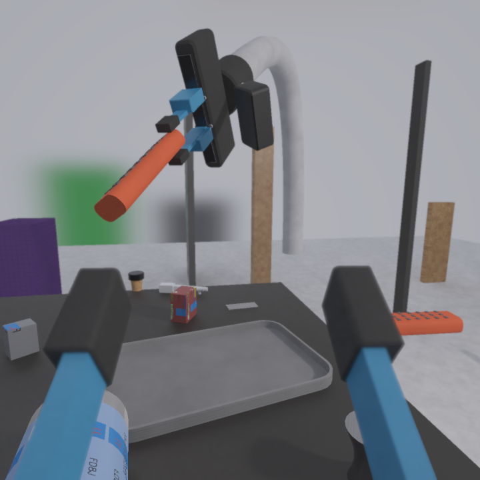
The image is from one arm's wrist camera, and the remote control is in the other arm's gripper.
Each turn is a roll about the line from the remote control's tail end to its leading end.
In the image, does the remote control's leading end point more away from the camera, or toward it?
Toward

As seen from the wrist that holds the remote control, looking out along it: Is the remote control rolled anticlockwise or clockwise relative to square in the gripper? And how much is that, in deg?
30 deg clockwise

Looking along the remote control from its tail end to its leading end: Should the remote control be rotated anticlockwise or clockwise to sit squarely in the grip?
Anticlockwise
